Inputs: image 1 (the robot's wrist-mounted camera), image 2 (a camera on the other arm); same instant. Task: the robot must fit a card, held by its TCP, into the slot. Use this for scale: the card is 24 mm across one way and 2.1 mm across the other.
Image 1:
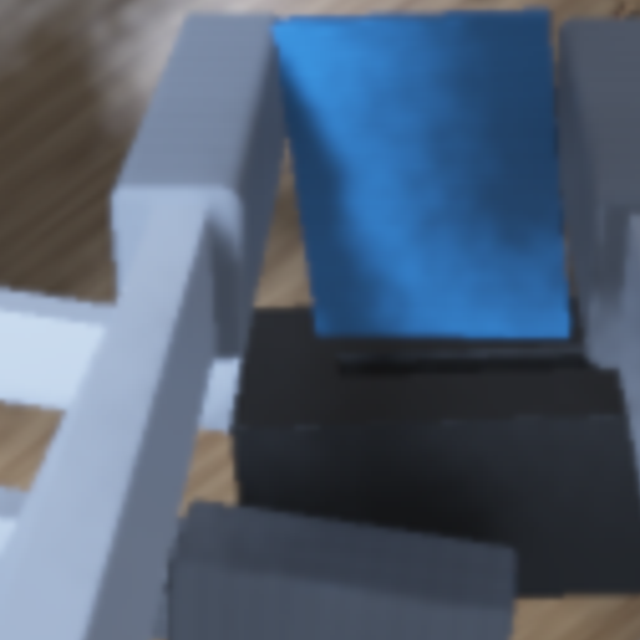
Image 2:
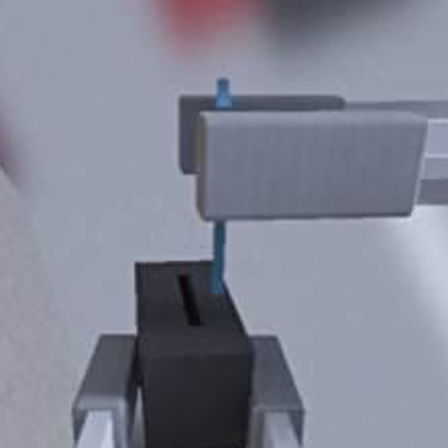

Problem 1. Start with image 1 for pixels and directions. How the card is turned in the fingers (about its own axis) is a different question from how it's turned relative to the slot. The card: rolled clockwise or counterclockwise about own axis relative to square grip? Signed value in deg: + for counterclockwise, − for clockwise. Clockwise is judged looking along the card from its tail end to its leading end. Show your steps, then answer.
Across its leading end, its midline runs from (319, 329) to (569, 332)
Square in the fingers, that would run from (316, 340) to (569, 321)
So it's rolled about 8° clockwise
So: -8
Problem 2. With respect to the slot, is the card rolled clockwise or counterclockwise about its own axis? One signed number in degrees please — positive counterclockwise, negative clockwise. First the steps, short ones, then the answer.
Across its leading end, its midline runs from (319, 329) to (569, 332)
Matched to the slot, that would run from (316, 342) to (569, 319)
So it's rolled about 10° clockwise
So: -10
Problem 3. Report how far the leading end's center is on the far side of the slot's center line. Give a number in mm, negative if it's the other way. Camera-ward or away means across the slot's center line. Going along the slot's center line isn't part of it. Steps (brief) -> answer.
Image 1: leading end at (442, 330), slot at (462, 361)
Image 2: leading end at (217, 264), slot at (188, 296)
Let g be the gap along the axis, d the offset away from image 1's camera, and s the offset to the right in image 1
s ≈ -1.9 mm
In image 1 it looks 2.8 mm out along the axis: 0.79 g + 0.61 d + 0.01 s = 2.8
In image 2 it looks 5.6 mm across the axis (right is positive): -0.99 d - 0.11 s = 5.6
Solving: g = 7.8 mm, d = -5.4 mm
So: -5.4
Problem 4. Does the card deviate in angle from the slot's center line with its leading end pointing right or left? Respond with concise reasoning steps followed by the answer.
Leading end at (442, 330)
30 mm back along its center line: (411, 37)
If it were straight, that would be at (433, 40)
The difference has a component of 21.8 px left
At about 11.59 px/mm, that's 21.8 / 11.59 = 1.9 mm
Its tail end leans asin(1.9 / 30) = 4° that way, so its leading end points right
So: right
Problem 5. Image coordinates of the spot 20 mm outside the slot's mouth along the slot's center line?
(458, 186)
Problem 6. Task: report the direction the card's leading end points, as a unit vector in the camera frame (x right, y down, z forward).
[0.10, 0.92, 0.37]
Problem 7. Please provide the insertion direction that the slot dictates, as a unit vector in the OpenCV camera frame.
[0.04, 0.92, 0.40]
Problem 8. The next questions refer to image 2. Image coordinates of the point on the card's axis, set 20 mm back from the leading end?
(220, 163)
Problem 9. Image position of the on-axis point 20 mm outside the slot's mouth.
(190, 200)
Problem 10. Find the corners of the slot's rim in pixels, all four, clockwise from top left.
(176, 272), (187, 272), (203, 324), (189, 325)
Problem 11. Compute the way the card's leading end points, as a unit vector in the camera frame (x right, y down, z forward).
[0.01, 0.84, 0.54]
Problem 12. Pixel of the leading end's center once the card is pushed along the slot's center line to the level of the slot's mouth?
(216, 299)
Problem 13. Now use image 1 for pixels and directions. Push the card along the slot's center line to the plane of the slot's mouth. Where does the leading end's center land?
(444, 397)
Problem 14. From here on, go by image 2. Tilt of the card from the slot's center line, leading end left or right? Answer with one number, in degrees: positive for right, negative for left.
1
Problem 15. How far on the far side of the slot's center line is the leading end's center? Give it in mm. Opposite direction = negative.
-1.1
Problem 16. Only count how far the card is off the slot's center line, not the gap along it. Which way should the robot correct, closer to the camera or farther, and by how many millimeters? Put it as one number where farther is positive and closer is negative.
+1.1 mm
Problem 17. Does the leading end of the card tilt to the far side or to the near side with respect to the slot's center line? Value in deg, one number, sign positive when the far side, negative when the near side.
4
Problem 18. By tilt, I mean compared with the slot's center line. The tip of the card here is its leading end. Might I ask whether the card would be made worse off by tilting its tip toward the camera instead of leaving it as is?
No
